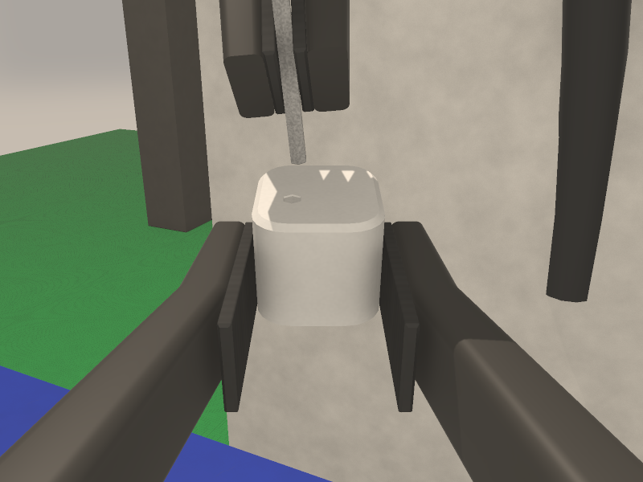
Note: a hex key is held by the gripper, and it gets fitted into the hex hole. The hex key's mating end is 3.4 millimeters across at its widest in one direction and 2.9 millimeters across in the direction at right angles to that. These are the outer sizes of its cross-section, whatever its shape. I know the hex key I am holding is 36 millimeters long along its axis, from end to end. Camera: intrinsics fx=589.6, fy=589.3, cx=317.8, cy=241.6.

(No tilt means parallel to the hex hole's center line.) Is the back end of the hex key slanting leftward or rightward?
It slants leftward.

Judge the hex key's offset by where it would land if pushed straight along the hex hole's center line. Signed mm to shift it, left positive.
1.5 mm

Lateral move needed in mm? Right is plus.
-1.5 mm

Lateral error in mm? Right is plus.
1.5 mm
